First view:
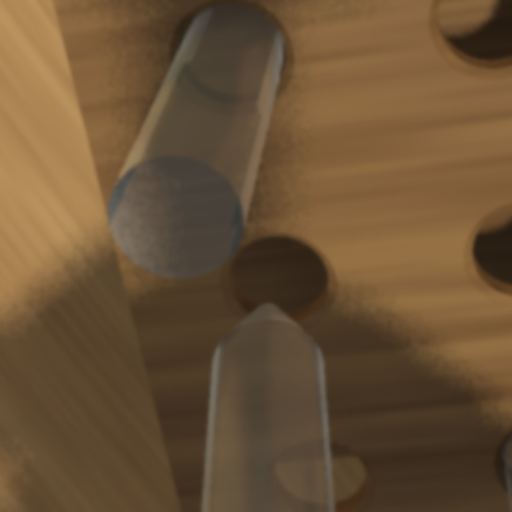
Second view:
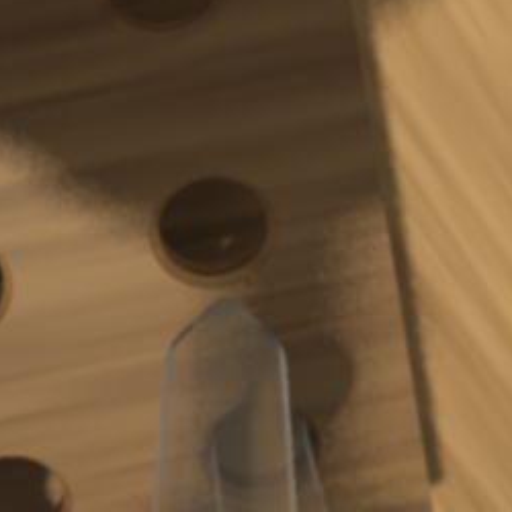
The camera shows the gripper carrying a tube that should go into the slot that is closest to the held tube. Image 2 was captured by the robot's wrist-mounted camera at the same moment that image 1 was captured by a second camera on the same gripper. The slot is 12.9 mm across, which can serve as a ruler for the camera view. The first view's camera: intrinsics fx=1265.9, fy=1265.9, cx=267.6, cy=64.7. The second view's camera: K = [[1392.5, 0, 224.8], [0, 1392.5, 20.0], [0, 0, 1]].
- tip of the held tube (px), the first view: (268, 314)
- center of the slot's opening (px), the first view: (278, 284)
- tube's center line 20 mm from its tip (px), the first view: (268, 417)
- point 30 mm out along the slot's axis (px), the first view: (253, 430)
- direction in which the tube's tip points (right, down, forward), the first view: [0.00, -0.34, 0.94]
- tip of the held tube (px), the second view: (225, 309)
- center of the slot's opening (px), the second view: (213, 231)
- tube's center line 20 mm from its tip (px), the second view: (225, 423)
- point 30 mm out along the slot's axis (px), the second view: (241, 383)
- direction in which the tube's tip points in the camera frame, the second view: [0.00, -0.34, 0.94]
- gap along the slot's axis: 11.9 mm
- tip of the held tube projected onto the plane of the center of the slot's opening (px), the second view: (215, 254)
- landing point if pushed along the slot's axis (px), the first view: (276, 264)
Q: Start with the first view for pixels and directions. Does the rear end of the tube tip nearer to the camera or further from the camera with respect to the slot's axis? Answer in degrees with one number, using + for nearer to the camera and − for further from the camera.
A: 1
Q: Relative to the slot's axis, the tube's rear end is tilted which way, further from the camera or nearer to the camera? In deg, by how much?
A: 1° nearer
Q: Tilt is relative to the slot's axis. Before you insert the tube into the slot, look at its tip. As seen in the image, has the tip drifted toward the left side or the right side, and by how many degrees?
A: The left side, 5 degrees
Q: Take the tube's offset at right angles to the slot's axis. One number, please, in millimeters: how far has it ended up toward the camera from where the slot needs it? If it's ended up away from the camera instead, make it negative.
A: +2.9 mm
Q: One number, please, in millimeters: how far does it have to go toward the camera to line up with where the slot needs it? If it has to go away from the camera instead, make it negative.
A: -2.9 mm
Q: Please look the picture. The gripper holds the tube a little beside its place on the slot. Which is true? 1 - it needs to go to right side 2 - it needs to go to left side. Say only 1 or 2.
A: 1
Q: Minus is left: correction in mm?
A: 0.6 mm
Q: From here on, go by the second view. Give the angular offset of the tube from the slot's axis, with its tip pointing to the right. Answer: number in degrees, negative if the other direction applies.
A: 5
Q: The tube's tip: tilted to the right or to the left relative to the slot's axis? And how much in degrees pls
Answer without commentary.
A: 5° right
